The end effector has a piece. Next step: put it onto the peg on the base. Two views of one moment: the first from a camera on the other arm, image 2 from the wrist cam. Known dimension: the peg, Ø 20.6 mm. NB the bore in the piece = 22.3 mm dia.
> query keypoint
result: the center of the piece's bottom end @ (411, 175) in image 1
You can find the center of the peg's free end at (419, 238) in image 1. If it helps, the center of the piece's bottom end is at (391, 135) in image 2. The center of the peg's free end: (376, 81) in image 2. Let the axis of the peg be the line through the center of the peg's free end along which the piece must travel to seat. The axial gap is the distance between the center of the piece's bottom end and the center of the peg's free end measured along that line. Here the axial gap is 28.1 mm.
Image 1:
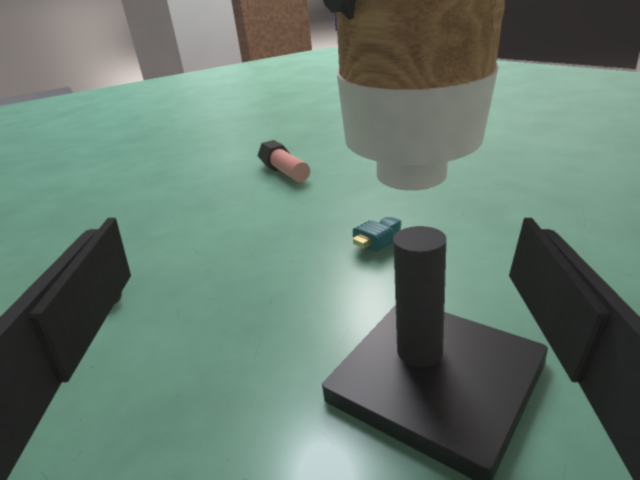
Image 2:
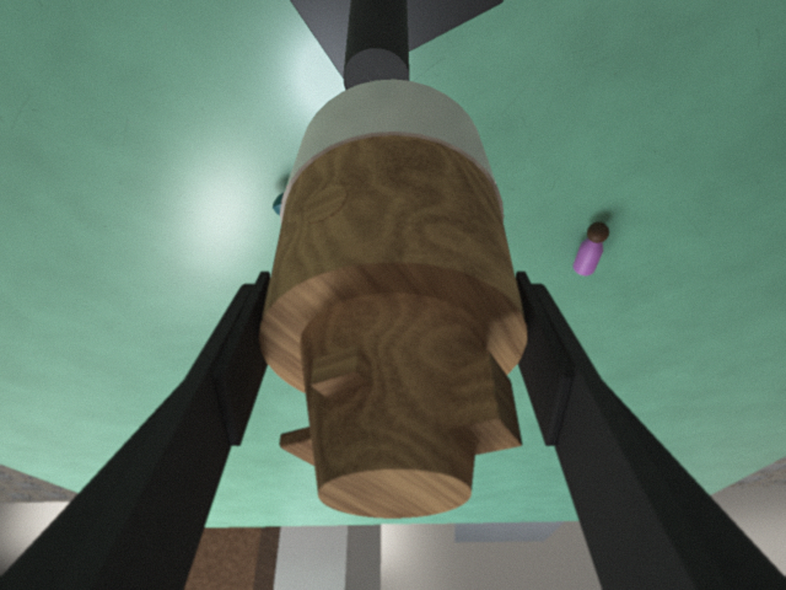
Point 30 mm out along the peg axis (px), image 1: (419, 166)
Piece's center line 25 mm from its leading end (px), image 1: (413, 106)
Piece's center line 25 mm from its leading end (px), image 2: (391, 194)
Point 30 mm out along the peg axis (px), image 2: (374, 144)
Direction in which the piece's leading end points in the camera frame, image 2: [-0.01, -0.77, 0.63]
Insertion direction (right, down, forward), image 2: [0.00, -0.83, 0.56]
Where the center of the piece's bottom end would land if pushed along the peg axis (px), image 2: (391, 76)
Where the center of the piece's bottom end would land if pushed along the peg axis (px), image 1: (411, 242)
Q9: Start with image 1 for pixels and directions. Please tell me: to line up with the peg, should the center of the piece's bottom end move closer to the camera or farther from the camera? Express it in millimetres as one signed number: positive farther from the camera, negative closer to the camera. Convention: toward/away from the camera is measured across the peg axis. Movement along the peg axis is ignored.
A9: 3.9
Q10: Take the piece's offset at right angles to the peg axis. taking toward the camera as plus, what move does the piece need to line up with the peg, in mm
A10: -3.9 mm
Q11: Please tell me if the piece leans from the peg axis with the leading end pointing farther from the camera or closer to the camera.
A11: Farther
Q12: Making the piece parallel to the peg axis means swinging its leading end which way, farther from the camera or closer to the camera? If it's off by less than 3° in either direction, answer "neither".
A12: Closer
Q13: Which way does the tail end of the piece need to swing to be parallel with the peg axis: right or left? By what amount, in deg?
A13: 3° left
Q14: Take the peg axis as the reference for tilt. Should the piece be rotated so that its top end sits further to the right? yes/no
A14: no
